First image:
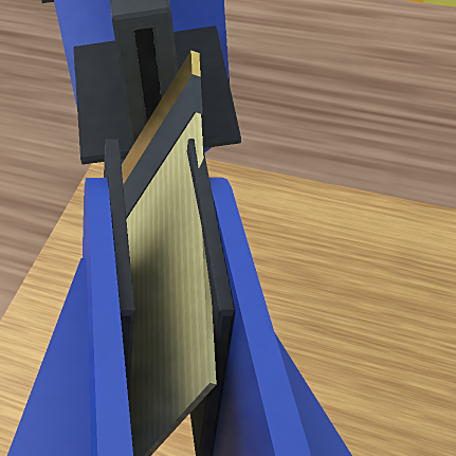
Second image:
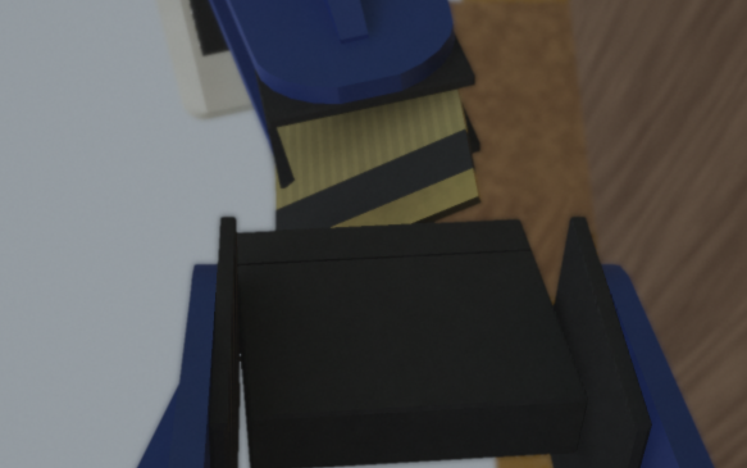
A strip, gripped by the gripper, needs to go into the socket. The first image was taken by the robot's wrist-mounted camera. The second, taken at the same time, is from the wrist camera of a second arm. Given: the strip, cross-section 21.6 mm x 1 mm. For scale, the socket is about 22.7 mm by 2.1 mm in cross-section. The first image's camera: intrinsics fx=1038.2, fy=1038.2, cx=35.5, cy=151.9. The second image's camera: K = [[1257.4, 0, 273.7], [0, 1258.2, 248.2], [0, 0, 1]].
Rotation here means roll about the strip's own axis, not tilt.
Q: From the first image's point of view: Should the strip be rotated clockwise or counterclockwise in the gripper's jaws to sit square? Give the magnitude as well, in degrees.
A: Counterclockwise, 20 degrees

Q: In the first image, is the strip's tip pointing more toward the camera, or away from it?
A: Away
